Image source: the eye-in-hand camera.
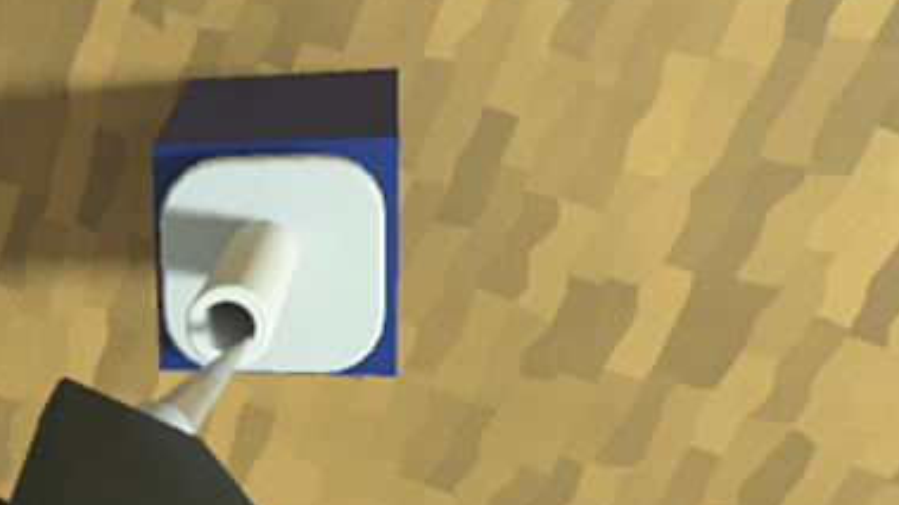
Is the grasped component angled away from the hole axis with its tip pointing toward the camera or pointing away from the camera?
Away
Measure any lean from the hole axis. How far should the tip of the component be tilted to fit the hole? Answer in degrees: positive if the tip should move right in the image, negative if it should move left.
-5°
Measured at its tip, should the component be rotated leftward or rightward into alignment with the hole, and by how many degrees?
Leftward, 5°
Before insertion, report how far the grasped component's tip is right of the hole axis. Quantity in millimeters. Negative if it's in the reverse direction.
3
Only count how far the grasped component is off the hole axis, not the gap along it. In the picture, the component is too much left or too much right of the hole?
Too much right
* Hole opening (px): (227, 327)
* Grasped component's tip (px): (247, 339)
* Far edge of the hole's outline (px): (217, 351)
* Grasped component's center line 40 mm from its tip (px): (187, 403)
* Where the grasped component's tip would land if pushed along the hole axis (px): (248, 337)
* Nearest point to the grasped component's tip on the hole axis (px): (227, 328)
